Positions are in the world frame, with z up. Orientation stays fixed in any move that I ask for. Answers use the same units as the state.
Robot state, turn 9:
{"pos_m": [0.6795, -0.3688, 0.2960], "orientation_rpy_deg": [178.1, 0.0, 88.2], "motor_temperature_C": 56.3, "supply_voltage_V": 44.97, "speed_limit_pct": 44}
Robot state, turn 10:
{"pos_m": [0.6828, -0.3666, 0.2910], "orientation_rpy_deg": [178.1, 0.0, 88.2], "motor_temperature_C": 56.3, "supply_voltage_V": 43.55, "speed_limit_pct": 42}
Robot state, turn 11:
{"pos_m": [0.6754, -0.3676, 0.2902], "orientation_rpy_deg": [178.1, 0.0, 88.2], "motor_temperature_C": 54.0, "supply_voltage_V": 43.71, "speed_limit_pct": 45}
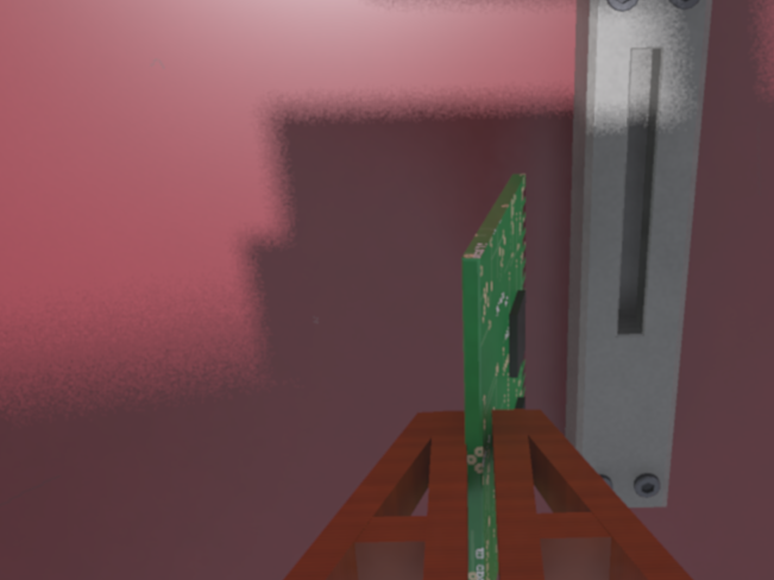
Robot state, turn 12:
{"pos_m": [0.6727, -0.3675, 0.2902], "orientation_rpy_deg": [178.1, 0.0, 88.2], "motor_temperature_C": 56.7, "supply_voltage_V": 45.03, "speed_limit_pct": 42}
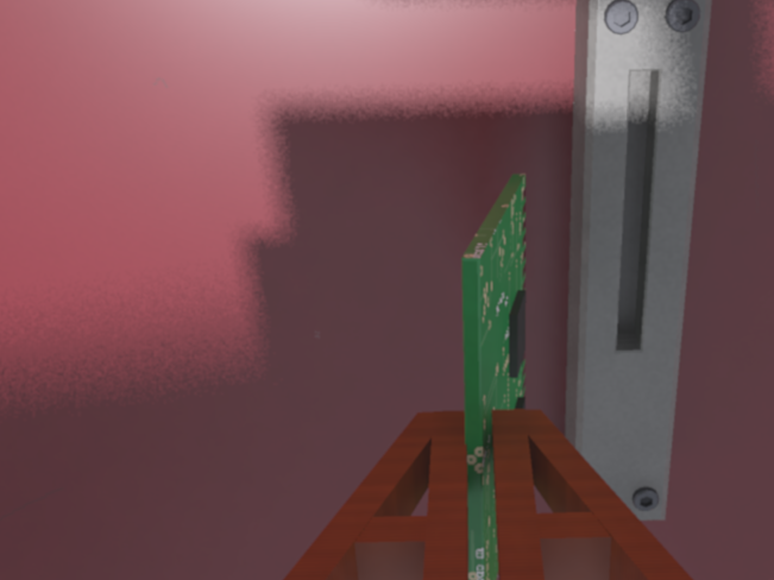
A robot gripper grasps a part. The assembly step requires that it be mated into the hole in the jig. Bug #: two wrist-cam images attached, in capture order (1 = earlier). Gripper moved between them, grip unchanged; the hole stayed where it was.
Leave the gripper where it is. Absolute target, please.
[0.6727, -0.3675, 0.2902]
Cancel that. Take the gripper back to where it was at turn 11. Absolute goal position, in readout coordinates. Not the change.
[0.6754, -0.3676, 0.2902]
